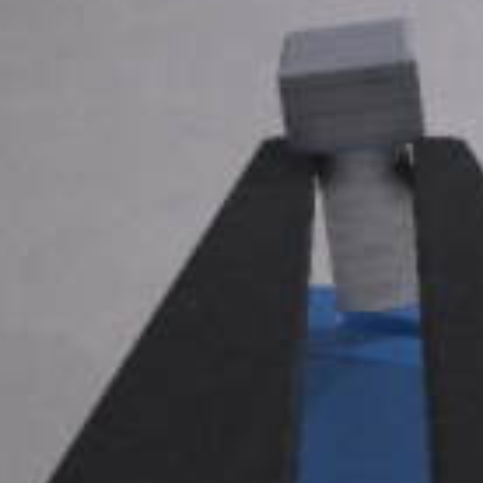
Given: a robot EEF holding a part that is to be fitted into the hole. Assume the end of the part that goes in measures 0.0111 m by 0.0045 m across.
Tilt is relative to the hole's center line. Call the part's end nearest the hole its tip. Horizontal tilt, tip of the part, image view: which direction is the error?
Right

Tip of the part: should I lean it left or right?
Left.

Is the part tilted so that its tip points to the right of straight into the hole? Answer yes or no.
yes

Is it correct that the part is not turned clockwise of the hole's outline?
Yes

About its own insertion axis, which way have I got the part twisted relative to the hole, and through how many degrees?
Counterclockwise, through 15 degrees.
